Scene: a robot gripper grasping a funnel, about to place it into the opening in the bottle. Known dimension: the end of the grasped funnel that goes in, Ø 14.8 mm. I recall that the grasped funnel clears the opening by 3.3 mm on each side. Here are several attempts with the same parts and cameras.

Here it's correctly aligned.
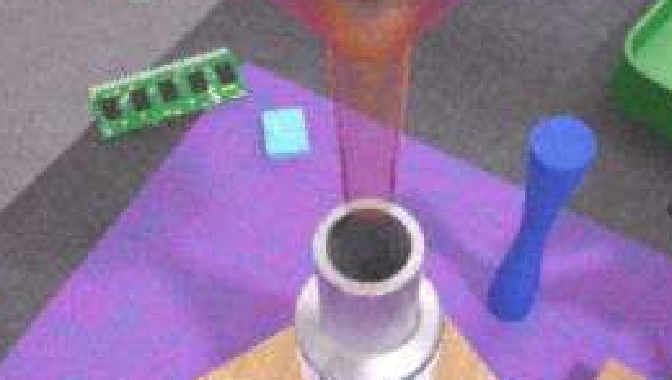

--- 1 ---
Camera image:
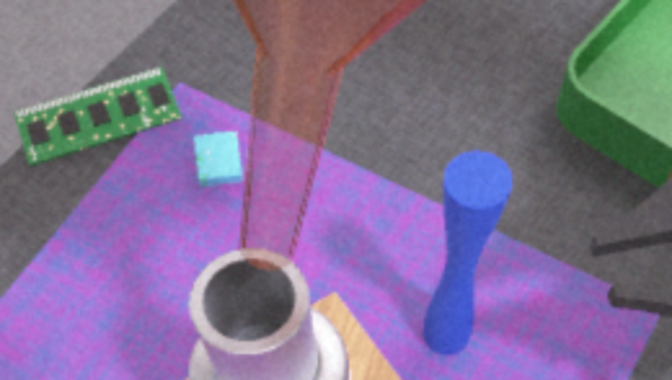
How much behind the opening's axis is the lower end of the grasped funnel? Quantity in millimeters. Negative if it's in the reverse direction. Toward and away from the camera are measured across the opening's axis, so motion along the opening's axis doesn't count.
1.2
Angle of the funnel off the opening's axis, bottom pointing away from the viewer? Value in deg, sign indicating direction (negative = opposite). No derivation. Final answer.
-9
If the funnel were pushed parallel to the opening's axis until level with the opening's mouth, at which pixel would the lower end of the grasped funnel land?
(275, 288)
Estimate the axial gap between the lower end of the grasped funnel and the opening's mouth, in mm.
16.6

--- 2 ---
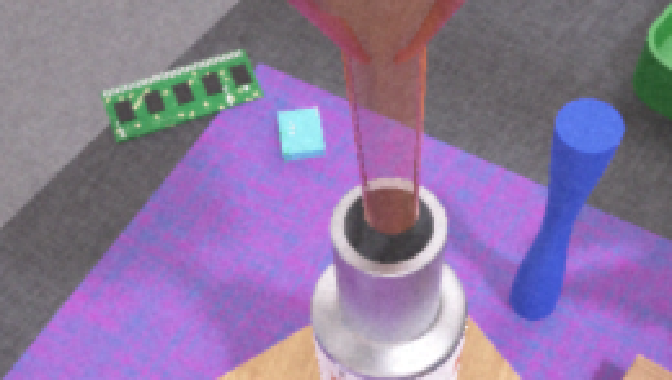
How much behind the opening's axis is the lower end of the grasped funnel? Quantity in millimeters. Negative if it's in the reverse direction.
-3.9
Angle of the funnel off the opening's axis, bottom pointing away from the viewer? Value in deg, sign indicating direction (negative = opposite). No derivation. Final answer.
-2
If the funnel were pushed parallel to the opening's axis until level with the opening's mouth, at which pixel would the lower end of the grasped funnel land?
(391, 238)
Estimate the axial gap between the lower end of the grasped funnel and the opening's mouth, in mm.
10.2

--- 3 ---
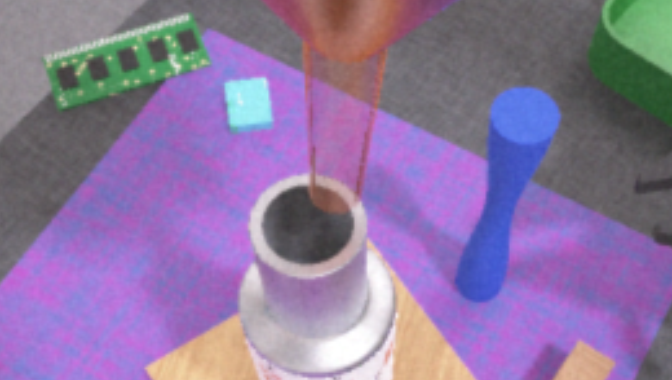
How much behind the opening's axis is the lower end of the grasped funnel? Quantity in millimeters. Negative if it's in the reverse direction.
2.5
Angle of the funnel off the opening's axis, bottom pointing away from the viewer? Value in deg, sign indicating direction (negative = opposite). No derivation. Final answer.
0
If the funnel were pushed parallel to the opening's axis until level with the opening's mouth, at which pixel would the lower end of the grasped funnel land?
(337, 211)
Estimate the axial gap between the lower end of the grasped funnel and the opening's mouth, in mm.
8.4

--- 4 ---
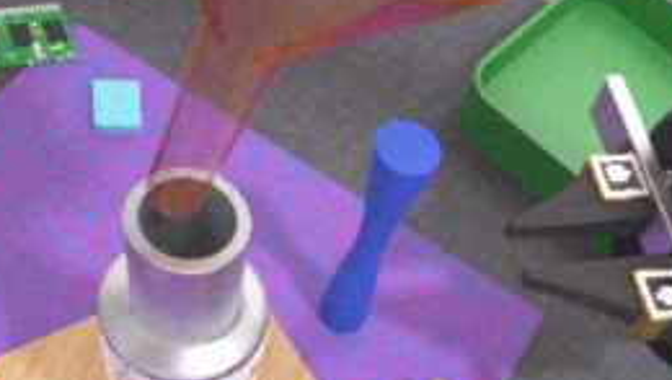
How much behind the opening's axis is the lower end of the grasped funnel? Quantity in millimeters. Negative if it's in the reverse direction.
1.3
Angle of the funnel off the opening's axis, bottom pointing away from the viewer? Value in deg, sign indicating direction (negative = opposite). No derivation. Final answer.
-1
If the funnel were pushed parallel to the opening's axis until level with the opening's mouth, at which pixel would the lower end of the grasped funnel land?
(172, 211)
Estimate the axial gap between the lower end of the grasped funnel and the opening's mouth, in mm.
6.3

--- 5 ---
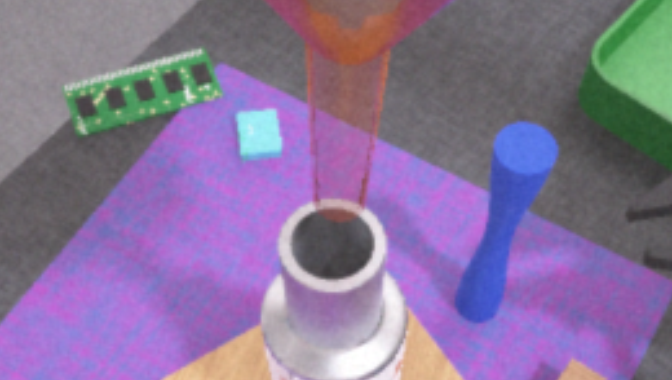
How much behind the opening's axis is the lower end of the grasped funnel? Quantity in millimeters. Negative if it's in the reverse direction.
-4.7
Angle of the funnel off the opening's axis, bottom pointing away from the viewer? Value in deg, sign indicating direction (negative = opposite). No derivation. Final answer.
0
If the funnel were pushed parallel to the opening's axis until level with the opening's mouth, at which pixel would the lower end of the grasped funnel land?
(340, 259)
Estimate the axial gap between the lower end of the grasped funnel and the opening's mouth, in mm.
24.9

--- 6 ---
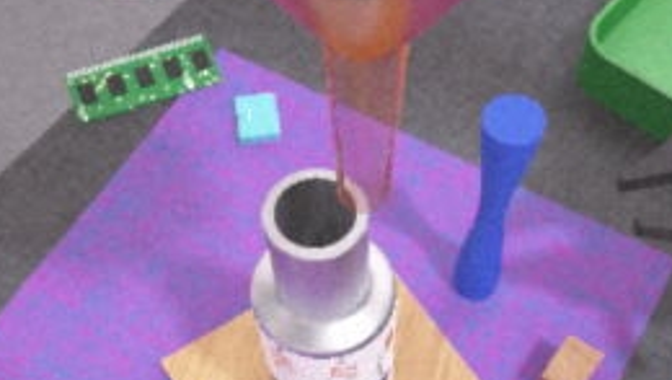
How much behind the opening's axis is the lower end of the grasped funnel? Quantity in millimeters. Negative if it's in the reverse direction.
-11.6
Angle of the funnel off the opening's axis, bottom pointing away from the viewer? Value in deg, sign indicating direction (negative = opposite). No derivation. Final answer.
1
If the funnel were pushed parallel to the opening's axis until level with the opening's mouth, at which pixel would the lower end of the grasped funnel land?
(364, 248)
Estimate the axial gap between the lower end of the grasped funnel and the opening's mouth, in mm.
23.6

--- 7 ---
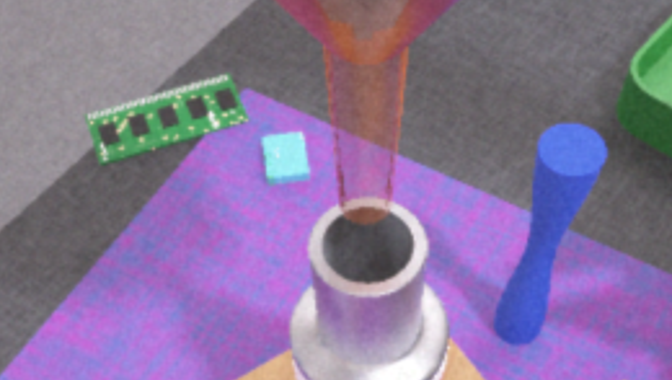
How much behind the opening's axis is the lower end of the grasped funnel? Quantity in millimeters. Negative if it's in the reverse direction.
4.5
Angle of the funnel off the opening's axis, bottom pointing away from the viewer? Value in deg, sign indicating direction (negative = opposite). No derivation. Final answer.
2
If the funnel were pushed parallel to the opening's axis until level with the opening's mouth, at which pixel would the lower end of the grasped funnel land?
(365, 228)
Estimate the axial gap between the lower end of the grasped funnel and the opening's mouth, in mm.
9.5
